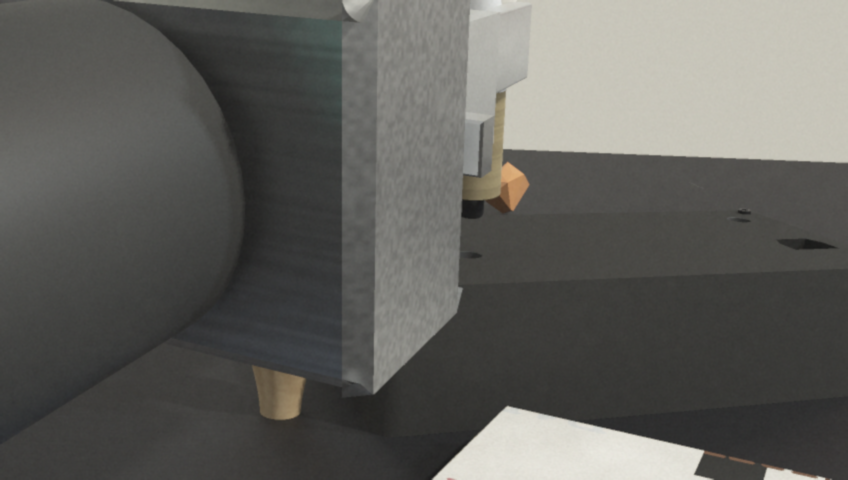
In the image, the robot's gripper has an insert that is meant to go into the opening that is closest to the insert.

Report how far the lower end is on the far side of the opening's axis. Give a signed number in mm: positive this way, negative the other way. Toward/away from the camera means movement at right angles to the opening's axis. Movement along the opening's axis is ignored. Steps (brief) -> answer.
Lower end at x=470, y=215, opening at x=468, y=254
Gap along the axis ≈ 12.3 mm
Pushed straight in, it lands at x=468, y=254
Its miss has a component of 0.0 px farther from the camera
Scale that way ≈ 0.81 px/mm
Offset = 0.0 / 0.81 = 0.0 mm
So: 0.0
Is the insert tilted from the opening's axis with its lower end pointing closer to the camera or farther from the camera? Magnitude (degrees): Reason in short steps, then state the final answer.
If it were straight, the insert would be seen about 78° from end-on
It's seen about 71° from end-on
Its tail end leans 78 - 71 = 7° closer to the camera, so its lower end points farther from the camera
So: Farther, 7 degrees
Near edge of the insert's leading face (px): x=470, y=219
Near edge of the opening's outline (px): x=468, y=258
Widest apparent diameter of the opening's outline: 27 px
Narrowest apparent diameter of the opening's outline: 7 px
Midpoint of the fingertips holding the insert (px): x=482, y=36
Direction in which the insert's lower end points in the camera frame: [-0.03, 0.94, 0.34]
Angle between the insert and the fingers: 90 degrees
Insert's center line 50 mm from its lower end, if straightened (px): x=481, y=48
